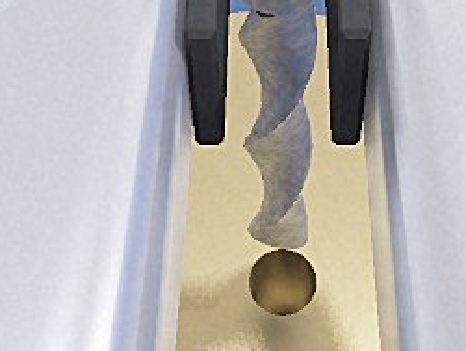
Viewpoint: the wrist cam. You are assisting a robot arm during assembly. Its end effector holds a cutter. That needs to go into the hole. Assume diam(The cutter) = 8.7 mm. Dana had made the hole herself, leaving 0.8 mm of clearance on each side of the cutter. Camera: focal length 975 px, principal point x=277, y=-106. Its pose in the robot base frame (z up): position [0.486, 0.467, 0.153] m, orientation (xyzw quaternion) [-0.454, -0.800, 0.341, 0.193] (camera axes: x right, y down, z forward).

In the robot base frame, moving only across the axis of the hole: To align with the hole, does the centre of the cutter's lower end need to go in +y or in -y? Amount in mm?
+y, 0.6 mm
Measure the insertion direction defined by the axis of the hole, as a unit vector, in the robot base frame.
[0.00, 0.00, -1.00]
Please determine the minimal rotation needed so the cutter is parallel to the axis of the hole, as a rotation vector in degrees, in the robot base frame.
[0, 0, 0]
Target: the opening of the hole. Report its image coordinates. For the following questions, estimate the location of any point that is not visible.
x=282, y=281
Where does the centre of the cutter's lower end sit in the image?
x=277, y=234
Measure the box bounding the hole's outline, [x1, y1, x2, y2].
[248, 249, 316, 315]
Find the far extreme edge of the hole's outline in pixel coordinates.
x=282, y=249
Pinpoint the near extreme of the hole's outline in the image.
x=282, y=315
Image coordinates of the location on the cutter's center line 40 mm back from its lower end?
x=277, y=66
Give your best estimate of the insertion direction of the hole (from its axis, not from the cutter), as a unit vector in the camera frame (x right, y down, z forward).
[0.00, 0.72, 0.69]
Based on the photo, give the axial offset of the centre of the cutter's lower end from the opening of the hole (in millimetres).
14.8 mm
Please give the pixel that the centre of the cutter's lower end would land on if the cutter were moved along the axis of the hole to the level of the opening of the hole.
x=277, y=281
